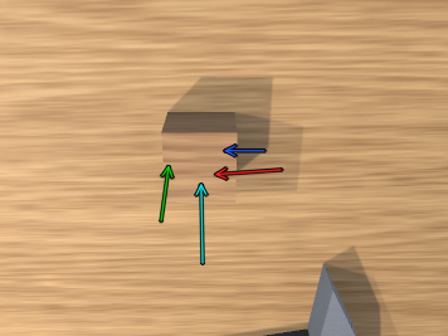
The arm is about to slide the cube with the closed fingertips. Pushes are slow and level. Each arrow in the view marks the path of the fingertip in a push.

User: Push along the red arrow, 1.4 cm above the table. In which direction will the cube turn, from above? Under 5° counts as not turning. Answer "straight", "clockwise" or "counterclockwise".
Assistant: clockwise
